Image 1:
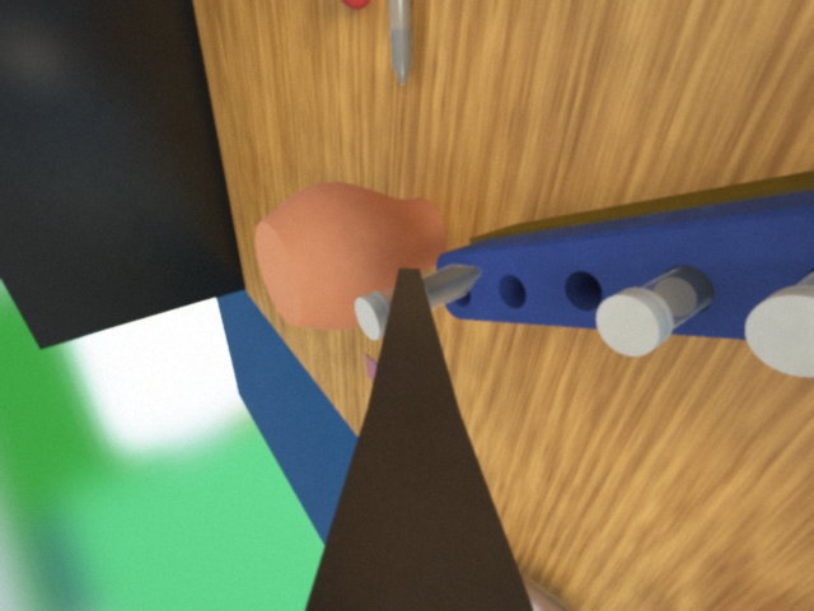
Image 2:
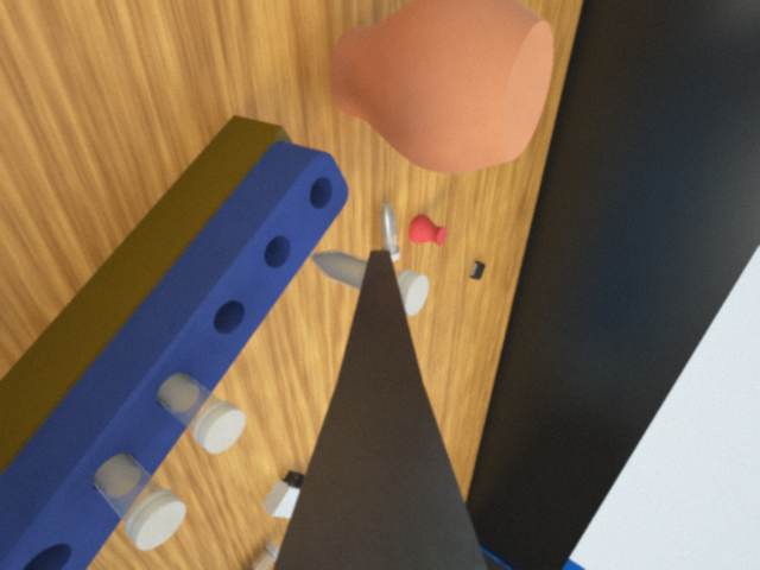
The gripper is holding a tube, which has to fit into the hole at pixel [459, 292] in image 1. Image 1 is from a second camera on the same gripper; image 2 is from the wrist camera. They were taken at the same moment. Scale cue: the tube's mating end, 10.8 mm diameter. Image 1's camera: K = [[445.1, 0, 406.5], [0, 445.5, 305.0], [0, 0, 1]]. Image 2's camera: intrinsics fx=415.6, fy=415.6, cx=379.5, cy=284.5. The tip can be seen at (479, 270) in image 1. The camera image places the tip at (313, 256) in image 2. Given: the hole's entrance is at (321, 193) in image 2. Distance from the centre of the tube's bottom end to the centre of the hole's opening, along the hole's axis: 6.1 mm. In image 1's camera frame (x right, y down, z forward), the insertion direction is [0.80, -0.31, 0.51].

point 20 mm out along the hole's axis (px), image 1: (418, 308)
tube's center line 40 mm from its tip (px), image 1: (377, 314)
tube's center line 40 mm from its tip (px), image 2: (407, 291)
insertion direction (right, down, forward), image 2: [-0.80, -0.34, 0.48]
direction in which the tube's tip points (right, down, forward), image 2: [-0.80, -0.30, 0.51]
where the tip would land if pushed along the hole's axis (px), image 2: (300, 251)
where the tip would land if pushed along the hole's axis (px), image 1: (492, 265)

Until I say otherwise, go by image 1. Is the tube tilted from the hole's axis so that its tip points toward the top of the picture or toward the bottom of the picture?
up

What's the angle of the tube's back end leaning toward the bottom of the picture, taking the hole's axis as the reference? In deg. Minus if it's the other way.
2.1

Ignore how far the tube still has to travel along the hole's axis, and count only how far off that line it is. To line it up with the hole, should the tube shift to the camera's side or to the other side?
the other side

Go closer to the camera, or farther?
Farther.

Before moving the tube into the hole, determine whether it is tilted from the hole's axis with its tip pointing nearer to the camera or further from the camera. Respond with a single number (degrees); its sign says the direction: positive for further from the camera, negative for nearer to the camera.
-2.0

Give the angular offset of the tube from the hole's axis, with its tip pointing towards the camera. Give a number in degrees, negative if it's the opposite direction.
2.0

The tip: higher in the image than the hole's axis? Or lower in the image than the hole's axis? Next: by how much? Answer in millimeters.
higher, 4.6 mm

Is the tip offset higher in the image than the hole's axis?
yes
